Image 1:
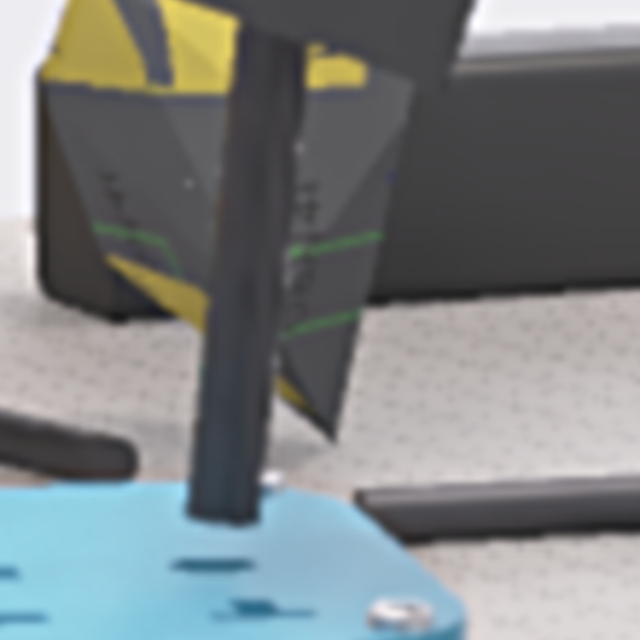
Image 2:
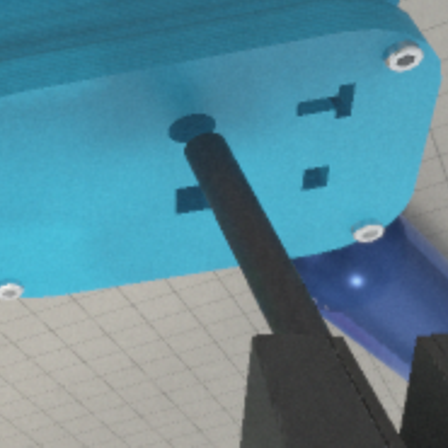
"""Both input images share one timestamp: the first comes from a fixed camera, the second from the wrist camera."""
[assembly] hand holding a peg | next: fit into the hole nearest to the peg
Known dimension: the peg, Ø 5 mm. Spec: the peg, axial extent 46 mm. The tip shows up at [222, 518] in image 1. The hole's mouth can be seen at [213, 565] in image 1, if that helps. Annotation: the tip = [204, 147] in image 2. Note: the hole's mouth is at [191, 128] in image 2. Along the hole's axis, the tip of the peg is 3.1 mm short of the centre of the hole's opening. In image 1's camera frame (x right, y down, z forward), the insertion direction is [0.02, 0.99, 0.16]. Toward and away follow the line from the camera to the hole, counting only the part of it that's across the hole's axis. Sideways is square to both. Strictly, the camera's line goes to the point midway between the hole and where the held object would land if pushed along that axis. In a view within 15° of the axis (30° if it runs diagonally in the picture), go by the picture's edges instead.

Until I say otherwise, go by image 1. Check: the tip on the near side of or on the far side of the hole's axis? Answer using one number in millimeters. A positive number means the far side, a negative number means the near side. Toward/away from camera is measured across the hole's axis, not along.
-0.4
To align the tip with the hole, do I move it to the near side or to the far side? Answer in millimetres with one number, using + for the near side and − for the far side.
-0.4
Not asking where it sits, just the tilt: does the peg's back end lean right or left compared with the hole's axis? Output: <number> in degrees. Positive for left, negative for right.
-6
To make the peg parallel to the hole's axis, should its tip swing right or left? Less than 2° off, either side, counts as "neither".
Right
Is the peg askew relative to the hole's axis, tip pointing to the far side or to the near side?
Far side
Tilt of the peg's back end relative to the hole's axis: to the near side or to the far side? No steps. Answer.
Near side
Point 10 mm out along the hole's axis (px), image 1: [211, 412]
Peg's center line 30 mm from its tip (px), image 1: [270, 60]
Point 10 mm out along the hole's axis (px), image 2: [221, 203]
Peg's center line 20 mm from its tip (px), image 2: [286, 305]
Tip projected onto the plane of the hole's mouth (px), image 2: [195, 125]
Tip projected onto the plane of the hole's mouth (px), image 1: [222, 566]
